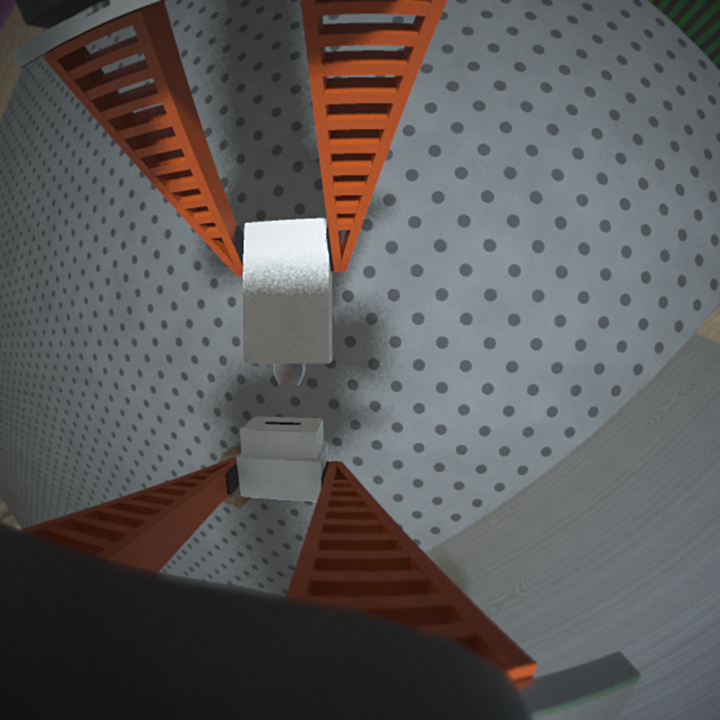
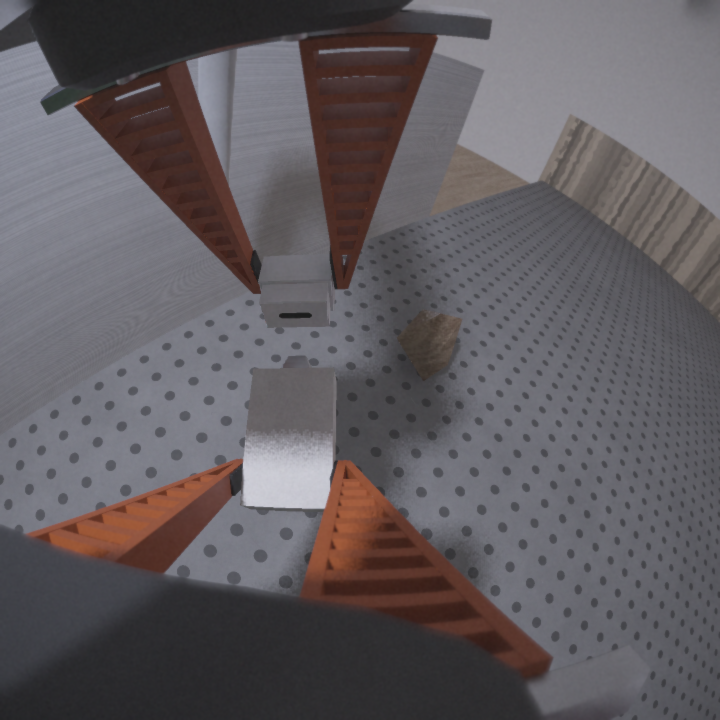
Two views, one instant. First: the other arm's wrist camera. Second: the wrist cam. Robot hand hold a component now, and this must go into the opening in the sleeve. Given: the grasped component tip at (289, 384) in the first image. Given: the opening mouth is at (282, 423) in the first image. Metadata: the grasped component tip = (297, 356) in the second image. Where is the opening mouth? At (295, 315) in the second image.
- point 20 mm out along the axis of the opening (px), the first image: (280, 363)
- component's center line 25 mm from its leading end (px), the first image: (288, 314)
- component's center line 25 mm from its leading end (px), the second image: (292, 417)
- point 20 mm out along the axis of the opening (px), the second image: (290, 361)
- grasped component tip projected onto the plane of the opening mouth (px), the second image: (299, 333)
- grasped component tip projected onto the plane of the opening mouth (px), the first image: (290, 414)
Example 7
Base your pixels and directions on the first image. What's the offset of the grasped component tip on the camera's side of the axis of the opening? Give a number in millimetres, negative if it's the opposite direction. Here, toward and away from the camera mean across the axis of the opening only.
-11.4
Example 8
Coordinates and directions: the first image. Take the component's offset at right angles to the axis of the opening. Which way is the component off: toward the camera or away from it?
Away from the camera, 11.4 mm.
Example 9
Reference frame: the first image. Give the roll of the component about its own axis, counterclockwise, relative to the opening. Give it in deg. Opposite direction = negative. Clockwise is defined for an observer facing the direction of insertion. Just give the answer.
1
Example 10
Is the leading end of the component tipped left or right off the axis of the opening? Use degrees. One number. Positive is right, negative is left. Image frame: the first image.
-1
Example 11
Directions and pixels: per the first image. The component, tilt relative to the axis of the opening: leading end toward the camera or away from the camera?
toward
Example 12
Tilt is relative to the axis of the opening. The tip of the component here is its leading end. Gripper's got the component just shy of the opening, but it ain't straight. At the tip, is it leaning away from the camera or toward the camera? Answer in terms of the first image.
Toward
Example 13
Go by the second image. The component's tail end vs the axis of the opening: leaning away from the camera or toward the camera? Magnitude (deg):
3° away
